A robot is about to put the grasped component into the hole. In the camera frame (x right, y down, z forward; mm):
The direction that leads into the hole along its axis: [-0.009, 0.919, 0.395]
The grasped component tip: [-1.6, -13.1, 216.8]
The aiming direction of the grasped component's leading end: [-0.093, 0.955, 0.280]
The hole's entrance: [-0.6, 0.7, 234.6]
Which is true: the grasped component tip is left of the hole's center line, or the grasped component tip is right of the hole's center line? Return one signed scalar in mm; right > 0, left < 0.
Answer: -1.2
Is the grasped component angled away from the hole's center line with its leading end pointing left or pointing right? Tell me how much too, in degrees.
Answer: Left, 5°
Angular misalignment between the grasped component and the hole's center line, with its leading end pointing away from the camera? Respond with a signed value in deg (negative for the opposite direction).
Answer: -7
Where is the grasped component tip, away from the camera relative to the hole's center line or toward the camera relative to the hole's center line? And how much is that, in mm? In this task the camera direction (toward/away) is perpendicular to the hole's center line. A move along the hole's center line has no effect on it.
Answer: Toward, 10.9 mm
